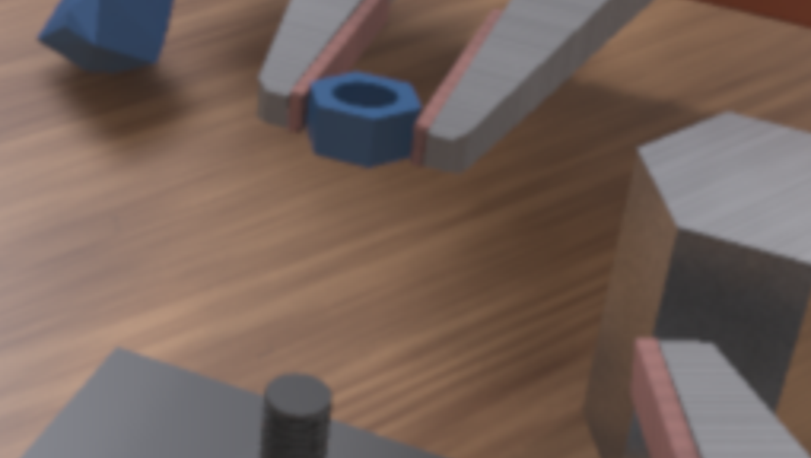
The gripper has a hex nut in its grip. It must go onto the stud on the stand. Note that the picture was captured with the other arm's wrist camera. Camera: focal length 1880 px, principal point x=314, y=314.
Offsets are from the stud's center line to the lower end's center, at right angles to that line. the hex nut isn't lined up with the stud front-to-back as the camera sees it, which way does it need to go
forward, toward the camera
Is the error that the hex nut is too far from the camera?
Yes
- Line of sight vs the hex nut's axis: 66°
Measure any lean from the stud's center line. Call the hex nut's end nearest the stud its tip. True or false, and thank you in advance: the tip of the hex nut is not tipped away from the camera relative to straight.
True
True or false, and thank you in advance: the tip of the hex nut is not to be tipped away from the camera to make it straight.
False
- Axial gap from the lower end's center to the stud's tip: 8.8 mm
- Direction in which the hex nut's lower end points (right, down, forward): [-0.08, 0.87, 0.48]
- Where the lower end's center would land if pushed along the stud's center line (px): x=353, y=203
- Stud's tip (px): x=298, y=393
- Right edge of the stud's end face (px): x=332, y=396
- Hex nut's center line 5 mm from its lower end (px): x=363, y=108
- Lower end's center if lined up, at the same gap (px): x=304, y=331
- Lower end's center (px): x=360, y=144
